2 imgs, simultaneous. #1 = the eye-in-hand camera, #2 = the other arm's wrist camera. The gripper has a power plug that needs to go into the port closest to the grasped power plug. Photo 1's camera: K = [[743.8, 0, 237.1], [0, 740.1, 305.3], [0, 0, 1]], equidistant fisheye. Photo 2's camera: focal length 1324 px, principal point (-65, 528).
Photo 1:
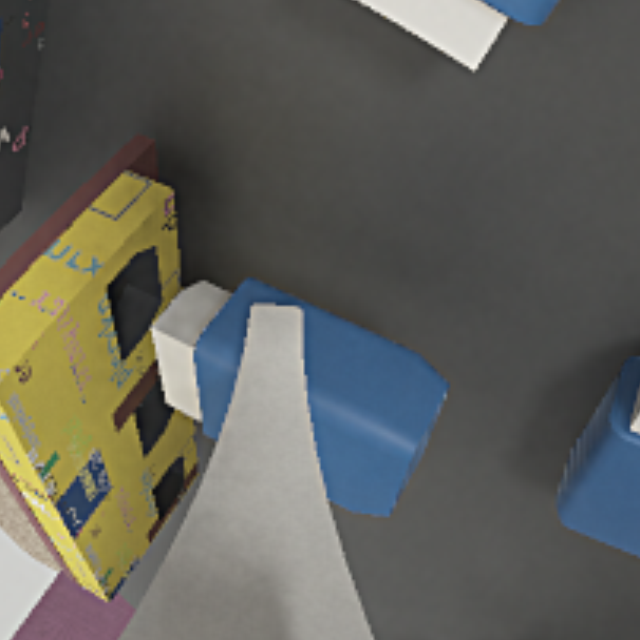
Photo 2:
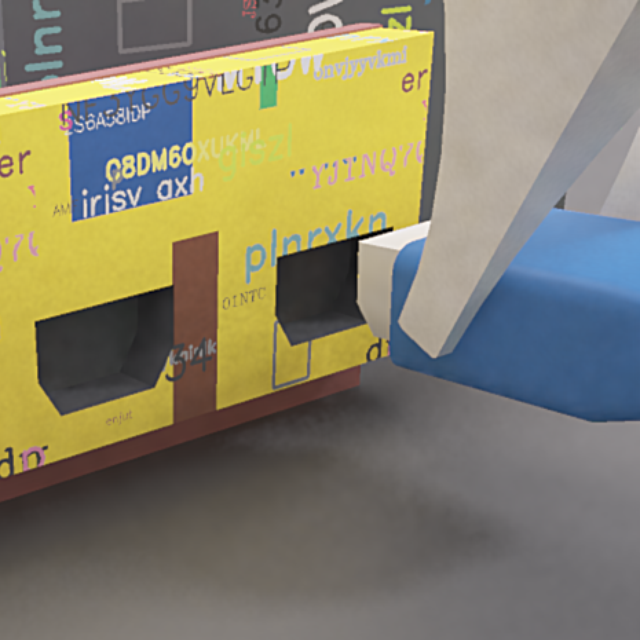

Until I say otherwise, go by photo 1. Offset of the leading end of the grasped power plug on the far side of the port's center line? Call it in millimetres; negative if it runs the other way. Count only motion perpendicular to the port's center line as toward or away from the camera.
-4.6
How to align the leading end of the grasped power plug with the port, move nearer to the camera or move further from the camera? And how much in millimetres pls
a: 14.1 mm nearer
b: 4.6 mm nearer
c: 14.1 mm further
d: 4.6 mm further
d
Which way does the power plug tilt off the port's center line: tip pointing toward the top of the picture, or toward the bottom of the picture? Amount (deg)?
1° up
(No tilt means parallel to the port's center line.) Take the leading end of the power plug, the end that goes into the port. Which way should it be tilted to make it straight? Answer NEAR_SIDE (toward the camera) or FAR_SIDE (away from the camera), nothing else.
NEAR_SIDE
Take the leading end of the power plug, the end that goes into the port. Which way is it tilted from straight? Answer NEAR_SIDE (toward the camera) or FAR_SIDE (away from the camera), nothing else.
FAR_SIDE
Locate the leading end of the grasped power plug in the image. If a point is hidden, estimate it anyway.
(182, 337)
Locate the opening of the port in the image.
(137, 300)
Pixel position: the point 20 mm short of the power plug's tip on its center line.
(282, 388)
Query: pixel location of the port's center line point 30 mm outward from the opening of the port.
(280, 369)
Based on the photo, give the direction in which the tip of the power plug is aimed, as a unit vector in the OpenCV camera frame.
[-0.85, -0.40, 0.35]
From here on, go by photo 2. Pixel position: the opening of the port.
(334, 288)
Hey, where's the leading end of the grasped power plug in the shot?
(414, 274)
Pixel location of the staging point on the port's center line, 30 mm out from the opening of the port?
(494, 336)
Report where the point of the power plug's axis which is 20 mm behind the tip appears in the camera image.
(534, 299)
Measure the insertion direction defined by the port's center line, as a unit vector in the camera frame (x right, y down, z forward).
[-0.48, -0.36, 0.80]
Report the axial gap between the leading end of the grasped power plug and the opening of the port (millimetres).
12.9
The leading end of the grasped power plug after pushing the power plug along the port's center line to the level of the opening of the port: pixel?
(349, 256)
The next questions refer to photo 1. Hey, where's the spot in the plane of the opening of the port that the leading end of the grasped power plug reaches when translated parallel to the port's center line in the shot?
(121, 307)
